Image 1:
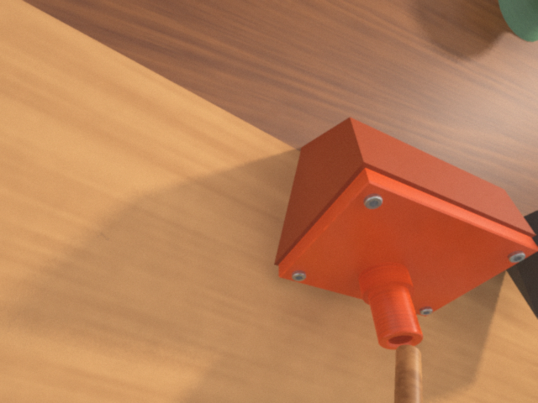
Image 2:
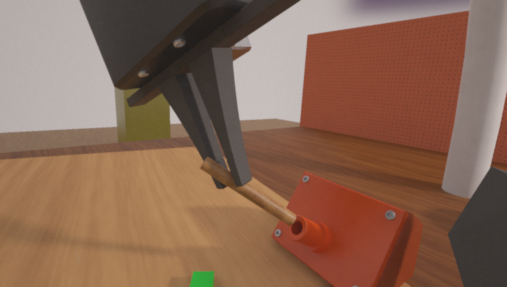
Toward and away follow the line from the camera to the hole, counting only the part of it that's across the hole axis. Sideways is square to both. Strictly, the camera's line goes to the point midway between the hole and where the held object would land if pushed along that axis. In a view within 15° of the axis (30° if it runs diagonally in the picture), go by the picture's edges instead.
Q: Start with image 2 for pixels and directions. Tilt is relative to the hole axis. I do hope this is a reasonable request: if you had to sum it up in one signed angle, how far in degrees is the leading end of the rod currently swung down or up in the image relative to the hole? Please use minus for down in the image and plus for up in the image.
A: -7°
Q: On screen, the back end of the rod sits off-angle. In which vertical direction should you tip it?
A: Down
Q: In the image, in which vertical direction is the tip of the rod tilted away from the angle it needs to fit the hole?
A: Down
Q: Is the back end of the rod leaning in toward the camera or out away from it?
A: away
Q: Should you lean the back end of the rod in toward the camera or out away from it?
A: toward
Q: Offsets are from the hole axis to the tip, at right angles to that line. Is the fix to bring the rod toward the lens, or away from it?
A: Toward the lens, 0.9 mm.
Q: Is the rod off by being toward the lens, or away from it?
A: Away from the lens, 0.9 mm.
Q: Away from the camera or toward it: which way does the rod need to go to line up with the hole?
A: toward
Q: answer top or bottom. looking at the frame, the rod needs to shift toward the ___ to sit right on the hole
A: bottom
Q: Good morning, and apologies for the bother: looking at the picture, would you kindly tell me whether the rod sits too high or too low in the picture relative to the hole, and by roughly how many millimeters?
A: Too high, by 2.9 mm
